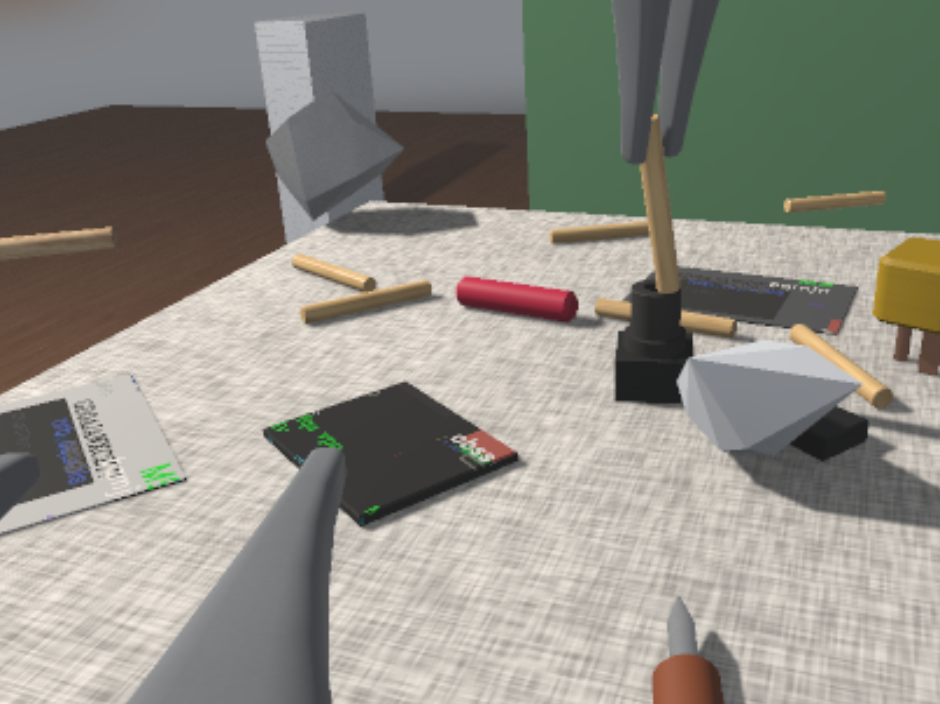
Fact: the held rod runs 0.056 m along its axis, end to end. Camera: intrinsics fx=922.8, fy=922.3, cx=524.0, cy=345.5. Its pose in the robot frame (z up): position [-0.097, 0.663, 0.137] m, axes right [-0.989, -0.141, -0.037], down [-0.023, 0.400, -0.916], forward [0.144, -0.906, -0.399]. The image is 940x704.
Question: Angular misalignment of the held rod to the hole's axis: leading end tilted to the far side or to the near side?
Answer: Far side

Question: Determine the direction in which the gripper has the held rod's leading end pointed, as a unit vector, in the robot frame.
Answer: [-0.14, -0.15, -0.98]

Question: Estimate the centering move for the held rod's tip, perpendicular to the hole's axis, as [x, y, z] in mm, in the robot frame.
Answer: [4.0, -3.7, 0.0]

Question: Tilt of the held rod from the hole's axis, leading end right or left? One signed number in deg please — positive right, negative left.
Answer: 7.9

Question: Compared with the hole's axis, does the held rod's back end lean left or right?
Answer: Left

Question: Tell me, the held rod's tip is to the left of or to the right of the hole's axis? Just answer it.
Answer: Right

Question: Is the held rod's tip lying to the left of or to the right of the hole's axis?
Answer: Right

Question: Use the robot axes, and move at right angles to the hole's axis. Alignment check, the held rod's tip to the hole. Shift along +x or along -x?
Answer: +x

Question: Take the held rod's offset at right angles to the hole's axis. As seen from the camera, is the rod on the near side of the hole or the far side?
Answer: near

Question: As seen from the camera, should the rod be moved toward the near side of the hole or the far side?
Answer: far

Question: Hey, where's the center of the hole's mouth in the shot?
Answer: (656,286)

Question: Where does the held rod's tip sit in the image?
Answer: (668,288)

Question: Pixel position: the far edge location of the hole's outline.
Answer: (656,282)

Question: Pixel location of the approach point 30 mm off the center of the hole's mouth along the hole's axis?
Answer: (658,194)

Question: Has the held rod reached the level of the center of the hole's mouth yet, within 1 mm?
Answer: Yes

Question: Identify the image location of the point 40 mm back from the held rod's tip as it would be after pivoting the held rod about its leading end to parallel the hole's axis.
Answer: (672,161)

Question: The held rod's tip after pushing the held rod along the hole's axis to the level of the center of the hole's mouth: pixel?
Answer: (668,291)

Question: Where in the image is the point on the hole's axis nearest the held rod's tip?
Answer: (656,284)
